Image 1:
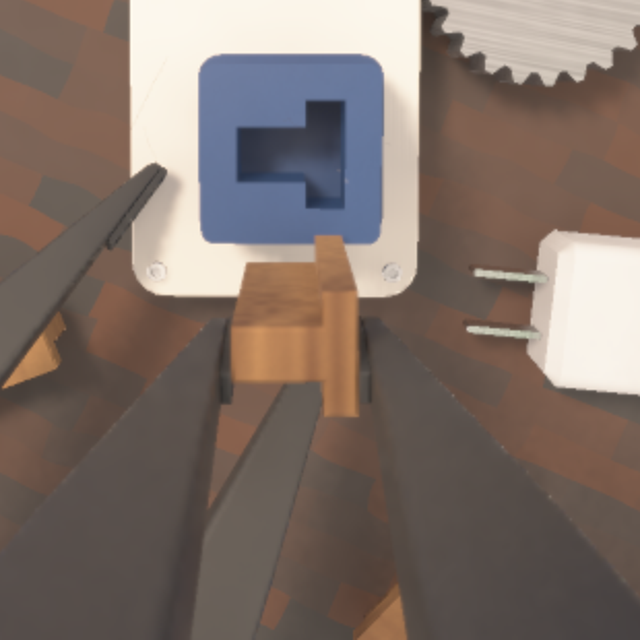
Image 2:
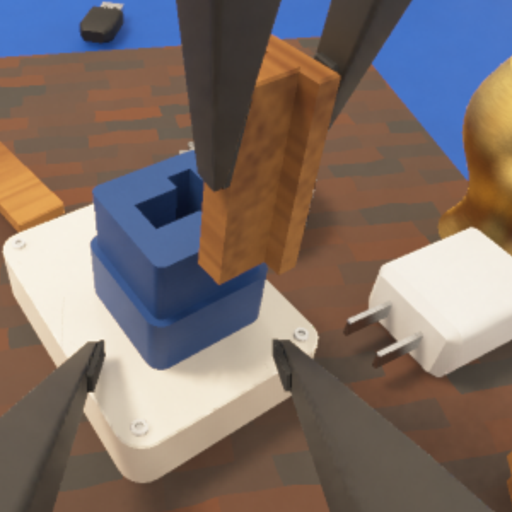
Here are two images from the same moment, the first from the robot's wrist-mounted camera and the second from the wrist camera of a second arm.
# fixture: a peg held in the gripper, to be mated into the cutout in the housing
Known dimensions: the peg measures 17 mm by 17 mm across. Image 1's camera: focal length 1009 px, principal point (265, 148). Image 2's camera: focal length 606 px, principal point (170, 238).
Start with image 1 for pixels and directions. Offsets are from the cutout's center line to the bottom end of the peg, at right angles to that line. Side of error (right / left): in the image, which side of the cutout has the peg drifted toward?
Right
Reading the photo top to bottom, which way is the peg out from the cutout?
Toward the bottom
